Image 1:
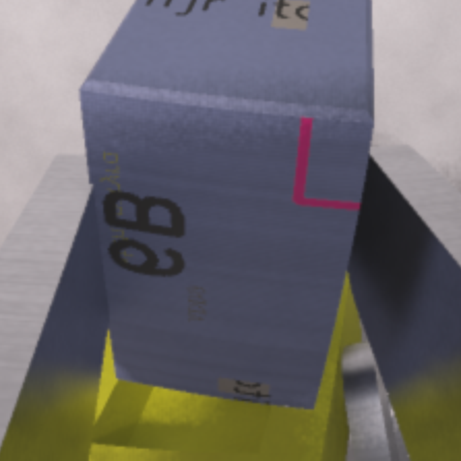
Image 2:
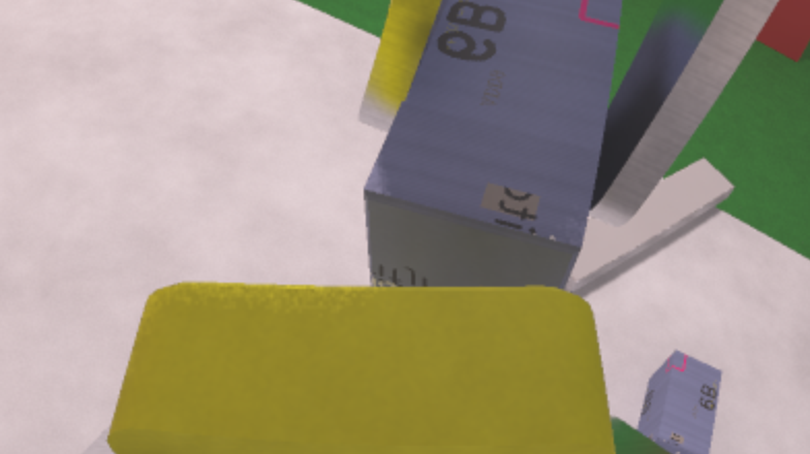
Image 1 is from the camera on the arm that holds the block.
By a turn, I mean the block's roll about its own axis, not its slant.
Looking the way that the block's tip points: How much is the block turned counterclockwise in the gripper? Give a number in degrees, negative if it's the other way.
-13.1
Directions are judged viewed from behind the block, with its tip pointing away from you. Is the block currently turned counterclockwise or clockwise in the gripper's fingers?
Clockwise
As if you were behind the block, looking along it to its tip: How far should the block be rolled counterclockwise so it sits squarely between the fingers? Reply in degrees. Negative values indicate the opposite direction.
13.1
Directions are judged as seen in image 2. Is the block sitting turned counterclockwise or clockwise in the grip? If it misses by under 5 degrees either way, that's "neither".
Counterclockwise
